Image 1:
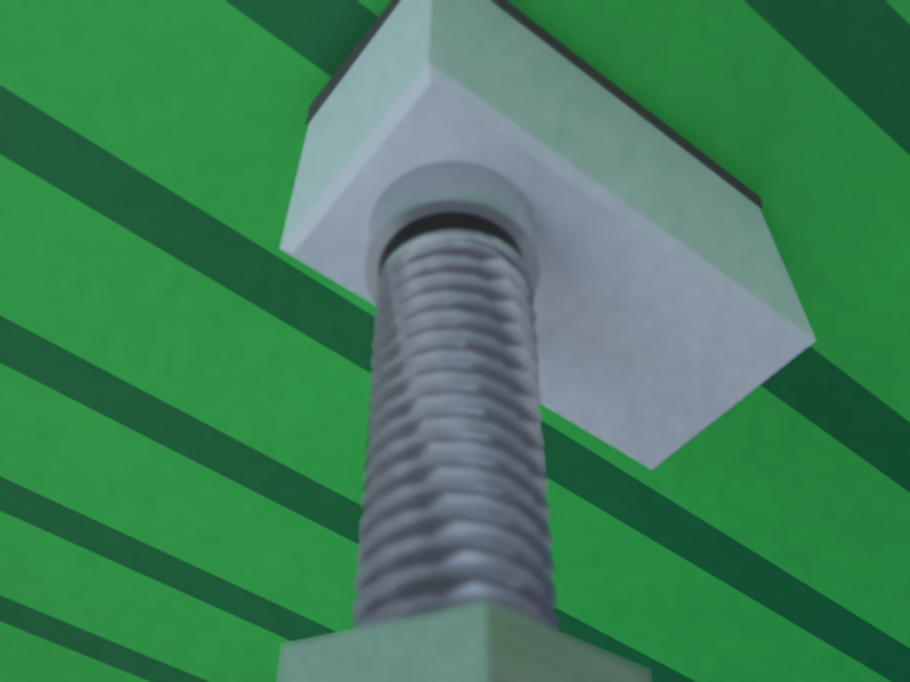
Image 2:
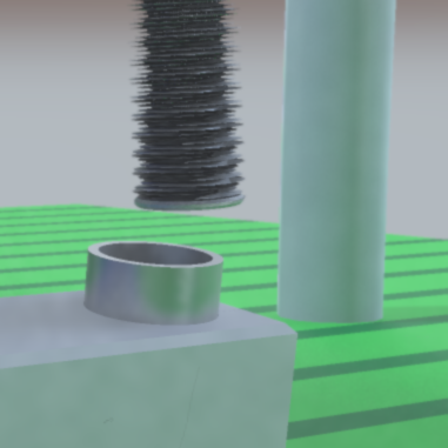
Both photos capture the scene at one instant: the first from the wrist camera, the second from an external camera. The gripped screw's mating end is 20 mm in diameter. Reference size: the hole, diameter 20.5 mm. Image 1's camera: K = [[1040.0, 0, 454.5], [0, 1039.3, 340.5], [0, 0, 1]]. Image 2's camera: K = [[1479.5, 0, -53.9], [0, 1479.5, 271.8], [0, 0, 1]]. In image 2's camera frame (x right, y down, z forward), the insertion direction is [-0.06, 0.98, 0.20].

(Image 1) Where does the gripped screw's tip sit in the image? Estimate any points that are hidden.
(455, 284)
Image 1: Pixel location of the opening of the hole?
(452, 275)
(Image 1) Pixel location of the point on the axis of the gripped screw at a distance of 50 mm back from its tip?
(454, 645)
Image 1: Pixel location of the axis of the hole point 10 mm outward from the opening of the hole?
(452, 319)
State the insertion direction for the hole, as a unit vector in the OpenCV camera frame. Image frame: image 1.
[0.00, -0.63, 0.78]
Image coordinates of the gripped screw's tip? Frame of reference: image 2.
(188, 204)
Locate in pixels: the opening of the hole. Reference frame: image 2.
(155, 253)
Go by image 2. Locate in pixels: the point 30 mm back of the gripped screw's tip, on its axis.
(184, 32)
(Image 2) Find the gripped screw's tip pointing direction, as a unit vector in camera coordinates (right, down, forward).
[0.05, 0.99, 0.16]
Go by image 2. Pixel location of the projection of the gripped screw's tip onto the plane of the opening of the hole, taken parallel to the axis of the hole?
(184, 257)
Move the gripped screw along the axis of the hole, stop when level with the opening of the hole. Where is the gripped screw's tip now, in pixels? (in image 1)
(455, 243)
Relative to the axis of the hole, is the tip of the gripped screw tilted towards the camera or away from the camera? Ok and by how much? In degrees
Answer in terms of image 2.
towards, 1.3 deg
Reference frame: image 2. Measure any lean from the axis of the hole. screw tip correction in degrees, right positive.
-6.6
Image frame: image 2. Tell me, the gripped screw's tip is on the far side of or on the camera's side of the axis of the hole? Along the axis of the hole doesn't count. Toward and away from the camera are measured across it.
camera's side
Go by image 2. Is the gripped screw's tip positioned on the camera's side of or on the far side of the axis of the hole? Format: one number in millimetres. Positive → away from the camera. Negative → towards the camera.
-1.4
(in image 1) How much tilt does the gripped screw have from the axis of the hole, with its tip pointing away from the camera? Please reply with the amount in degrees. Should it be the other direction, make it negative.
-6.7
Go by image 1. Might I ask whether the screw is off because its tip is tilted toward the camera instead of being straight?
Yes
